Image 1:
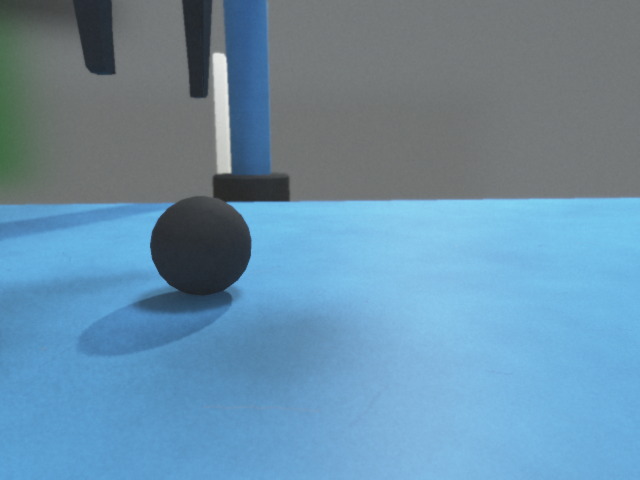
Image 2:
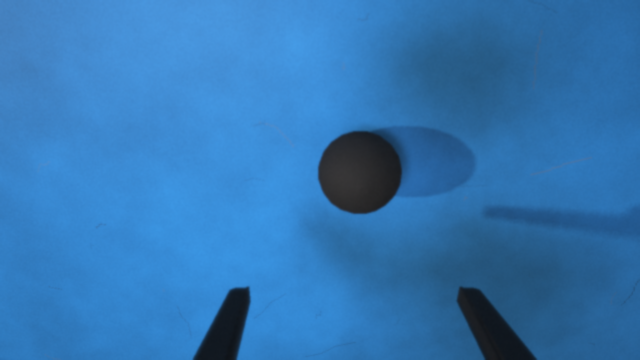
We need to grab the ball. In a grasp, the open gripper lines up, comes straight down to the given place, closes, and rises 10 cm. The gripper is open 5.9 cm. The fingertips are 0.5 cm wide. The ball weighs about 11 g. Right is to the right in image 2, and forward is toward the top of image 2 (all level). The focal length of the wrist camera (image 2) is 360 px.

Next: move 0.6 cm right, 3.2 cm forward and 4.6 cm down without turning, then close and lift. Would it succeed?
No
